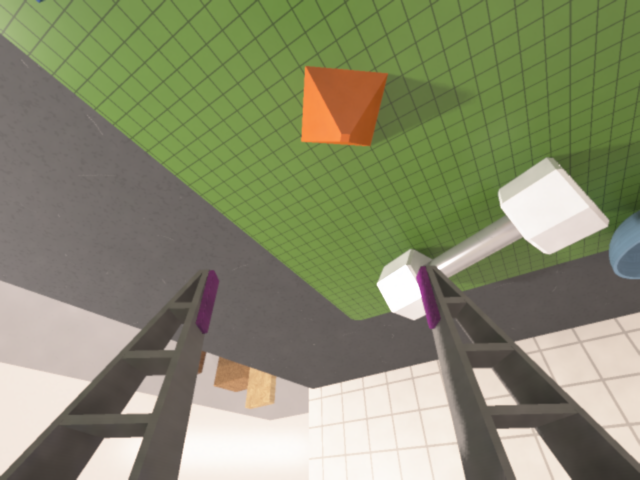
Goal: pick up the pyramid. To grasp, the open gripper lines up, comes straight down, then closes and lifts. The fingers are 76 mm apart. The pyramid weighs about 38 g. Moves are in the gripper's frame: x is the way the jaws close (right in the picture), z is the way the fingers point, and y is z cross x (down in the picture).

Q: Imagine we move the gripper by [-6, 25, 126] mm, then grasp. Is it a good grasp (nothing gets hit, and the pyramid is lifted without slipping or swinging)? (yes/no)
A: no

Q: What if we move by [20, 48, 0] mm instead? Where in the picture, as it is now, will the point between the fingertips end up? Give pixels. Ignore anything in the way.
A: [358, 326]

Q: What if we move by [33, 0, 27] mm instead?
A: [392, 220]

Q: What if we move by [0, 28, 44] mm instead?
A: [317, 235]

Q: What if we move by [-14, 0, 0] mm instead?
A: [280, 273]

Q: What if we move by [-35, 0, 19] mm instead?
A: [234, 236]

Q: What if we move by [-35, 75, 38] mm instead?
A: [263, 291]

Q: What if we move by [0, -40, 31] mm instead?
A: [315, 134]

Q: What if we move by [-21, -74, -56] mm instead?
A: [38, 343]
